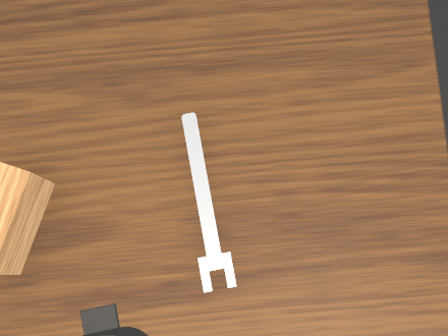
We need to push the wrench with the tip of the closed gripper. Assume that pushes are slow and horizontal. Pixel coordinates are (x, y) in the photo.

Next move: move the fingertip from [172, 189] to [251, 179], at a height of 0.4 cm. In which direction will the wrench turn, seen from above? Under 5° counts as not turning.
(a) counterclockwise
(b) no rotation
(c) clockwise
c

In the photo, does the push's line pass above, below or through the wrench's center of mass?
Above it

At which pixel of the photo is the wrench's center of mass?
[205, 208]

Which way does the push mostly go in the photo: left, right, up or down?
right
